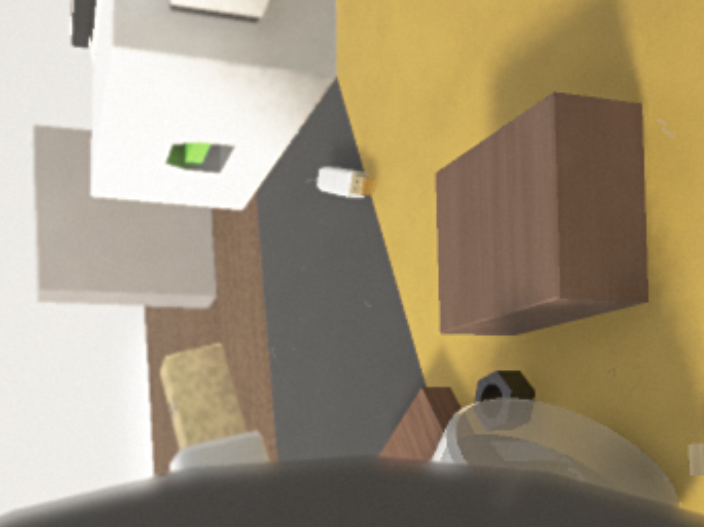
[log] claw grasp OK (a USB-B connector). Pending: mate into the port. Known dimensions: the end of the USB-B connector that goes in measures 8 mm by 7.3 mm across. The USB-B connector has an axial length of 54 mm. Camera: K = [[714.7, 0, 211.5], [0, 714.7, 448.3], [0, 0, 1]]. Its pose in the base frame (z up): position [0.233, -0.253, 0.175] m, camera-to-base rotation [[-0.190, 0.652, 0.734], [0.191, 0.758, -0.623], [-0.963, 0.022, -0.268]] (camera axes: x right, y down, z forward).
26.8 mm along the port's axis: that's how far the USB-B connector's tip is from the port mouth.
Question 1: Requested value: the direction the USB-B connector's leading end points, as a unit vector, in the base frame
[-0.47, -0.86, 0.19]
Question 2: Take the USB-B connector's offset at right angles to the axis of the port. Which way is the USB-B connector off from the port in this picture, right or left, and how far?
Left, 1.1 mm
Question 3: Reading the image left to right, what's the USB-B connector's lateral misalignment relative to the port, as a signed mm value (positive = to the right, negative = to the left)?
-1.1 mm
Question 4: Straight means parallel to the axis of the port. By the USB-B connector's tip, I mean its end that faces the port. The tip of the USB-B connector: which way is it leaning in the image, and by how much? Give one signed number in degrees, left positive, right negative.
15°
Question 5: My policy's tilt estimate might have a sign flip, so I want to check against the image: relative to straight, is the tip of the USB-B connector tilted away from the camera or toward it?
The tip is tilted away from the camera.
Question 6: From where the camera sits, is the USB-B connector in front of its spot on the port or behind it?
in front
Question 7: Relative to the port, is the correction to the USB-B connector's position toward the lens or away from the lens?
Away from the lens
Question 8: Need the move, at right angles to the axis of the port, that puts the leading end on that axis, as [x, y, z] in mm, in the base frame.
[0.5, -0.4, -1.2]
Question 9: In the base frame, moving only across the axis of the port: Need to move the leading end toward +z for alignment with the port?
No
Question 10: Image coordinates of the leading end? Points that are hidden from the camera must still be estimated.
(189, 358)
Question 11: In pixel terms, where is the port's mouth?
(198, 157)
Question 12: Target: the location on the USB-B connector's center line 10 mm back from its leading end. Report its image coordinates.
(209, 432)
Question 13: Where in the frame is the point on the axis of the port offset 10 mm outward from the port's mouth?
(197, 232)
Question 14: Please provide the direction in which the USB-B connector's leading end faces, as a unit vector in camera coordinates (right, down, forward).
[-0.25, -0.96, 0.14]
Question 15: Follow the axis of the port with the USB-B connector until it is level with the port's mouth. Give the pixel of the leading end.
(190, 154)
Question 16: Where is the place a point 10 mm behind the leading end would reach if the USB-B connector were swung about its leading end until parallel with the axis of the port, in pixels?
(188, 435)
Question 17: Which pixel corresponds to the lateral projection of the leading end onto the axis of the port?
(197, 359)
